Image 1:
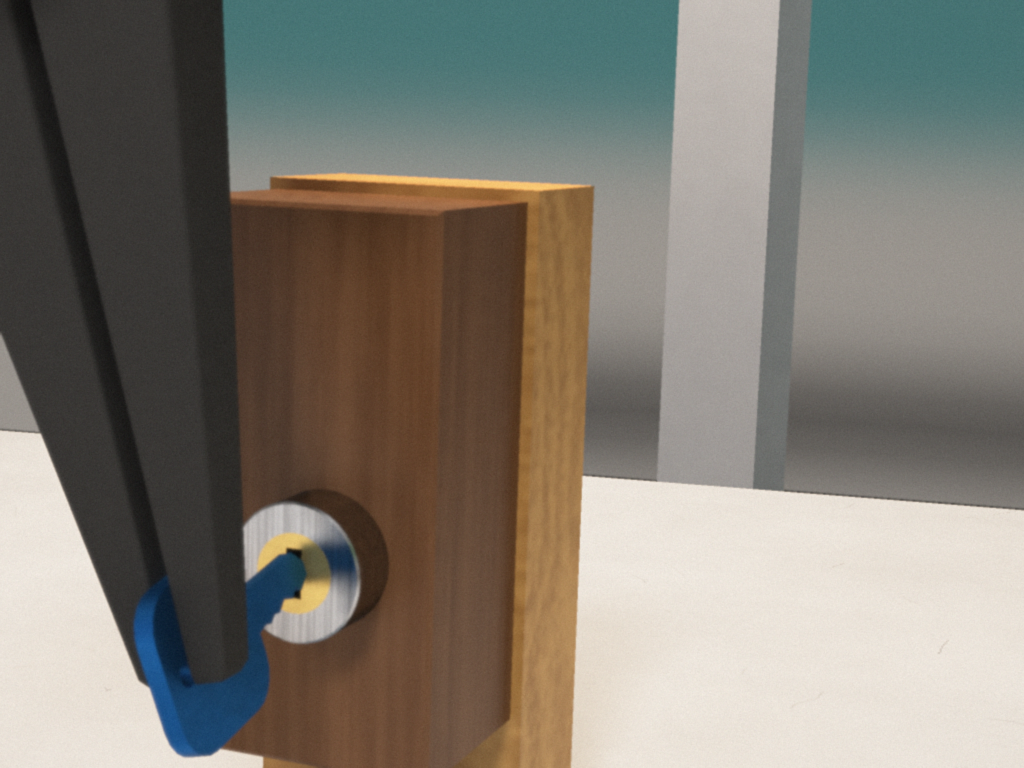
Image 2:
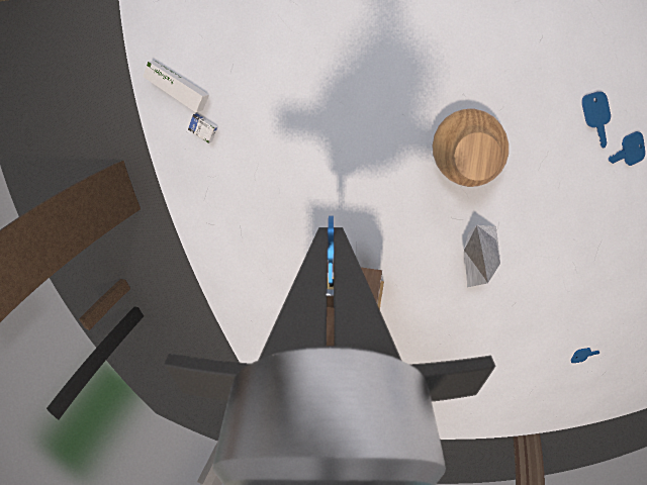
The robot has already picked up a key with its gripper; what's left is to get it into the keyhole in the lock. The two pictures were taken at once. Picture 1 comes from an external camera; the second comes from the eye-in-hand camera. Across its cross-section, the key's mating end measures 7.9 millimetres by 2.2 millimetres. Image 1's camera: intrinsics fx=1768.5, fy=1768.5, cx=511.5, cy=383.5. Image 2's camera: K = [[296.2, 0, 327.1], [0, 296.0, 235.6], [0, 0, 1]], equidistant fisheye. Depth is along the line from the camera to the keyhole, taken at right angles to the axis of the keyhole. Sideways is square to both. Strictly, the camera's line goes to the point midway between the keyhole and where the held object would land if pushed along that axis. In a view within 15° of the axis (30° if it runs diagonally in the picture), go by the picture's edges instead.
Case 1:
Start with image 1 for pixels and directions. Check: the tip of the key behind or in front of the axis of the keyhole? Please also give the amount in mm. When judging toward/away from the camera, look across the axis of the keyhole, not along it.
in front, 2 mm
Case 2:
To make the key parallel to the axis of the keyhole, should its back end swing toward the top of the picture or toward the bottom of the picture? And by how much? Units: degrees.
up, 9.3°
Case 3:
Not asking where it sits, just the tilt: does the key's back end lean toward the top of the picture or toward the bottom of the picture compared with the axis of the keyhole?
down
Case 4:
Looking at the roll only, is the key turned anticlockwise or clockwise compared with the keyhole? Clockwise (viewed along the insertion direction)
anticlockwise
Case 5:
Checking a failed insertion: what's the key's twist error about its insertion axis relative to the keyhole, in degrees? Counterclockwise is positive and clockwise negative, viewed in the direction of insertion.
13.8°
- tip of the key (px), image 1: (299, 568)
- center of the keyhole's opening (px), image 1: (293, 573)
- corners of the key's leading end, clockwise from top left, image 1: (291, 562), (303, 561), (307, 574), (295, 575)
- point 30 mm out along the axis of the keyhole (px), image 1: (199, 618)
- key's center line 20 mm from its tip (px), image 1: (243, 617)
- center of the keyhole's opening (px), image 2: (332, 283)
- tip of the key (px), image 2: (330, 283)
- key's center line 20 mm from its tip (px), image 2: (330, 256)
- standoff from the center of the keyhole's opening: 0 mm
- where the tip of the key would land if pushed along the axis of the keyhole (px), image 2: (330, 283)
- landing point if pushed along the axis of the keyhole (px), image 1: (300, 567)
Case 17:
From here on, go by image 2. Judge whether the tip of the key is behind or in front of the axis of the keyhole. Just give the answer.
in front
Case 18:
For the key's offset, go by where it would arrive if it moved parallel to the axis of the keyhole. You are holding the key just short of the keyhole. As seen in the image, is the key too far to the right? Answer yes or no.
No
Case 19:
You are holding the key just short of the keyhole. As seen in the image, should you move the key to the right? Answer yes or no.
Yes
